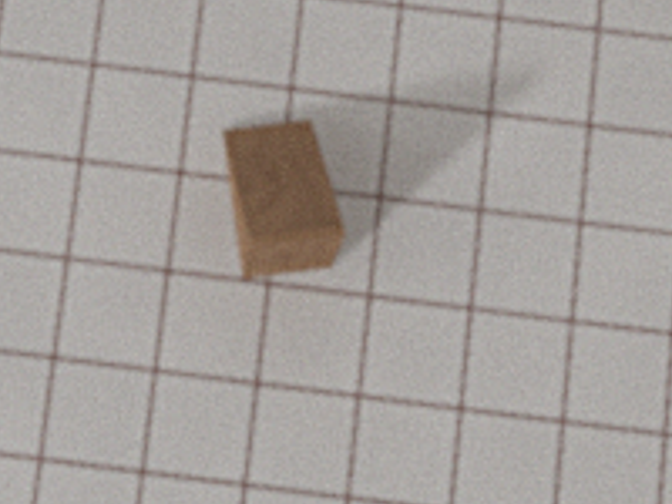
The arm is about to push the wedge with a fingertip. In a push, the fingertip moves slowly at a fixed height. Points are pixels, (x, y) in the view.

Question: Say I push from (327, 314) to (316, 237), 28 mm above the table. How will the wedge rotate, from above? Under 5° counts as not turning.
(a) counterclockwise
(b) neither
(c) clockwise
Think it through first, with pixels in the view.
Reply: In the view, it goes mostly up.
The center of mass is at (283, 209). Projected to the push's height, it's at (286, 197).
The push's line passes right of the center of mass.
Pushing up, right of the center of mass, turns it counterclockwise.
Answer: a
